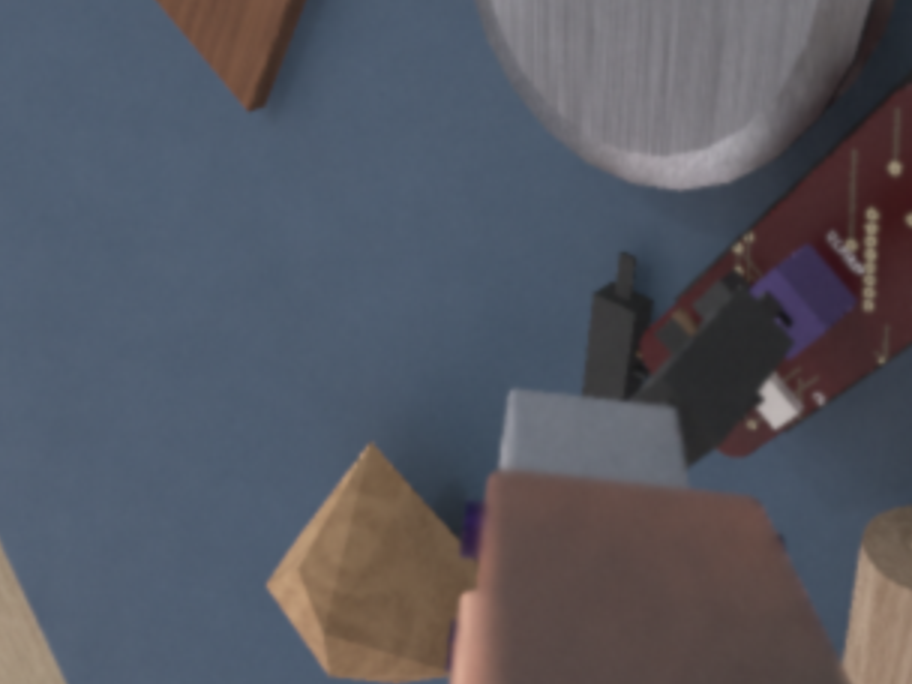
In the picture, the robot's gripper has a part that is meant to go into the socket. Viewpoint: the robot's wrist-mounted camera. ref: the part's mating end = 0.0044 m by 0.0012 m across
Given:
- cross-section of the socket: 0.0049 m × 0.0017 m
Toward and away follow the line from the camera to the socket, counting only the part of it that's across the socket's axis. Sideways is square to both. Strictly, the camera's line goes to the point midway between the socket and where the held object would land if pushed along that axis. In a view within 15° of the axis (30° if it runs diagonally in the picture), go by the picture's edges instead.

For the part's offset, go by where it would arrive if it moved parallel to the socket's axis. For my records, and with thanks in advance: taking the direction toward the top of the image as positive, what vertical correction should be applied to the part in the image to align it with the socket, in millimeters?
-3 mm

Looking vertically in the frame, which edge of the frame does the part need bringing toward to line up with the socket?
The bottom edge

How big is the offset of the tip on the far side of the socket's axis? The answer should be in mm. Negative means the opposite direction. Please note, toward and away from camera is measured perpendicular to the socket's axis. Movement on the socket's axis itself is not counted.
-2

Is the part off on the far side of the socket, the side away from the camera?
No

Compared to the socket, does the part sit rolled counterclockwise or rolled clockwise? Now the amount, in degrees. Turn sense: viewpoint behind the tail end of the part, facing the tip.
Hard to tell from this view: probably between 7.0° clockwise and 25.0° counterclockwise. A closer look or another angle would help.

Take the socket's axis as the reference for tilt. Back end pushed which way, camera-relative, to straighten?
Away from the camera.

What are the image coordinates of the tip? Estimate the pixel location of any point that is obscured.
(773, 300)

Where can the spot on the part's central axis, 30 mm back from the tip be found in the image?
(706, 382)

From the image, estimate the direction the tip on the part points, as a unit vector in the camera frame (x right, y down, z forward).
[0.45, -0.48, 0.75]

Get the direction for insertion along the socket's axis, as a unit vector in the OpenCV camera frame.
[0.60, -0.46, 0.65]

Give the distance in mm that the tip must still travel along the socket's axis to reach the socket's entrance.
2 mm

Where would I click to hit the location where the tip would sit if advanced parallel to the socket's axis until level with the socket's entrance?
(780, 294)
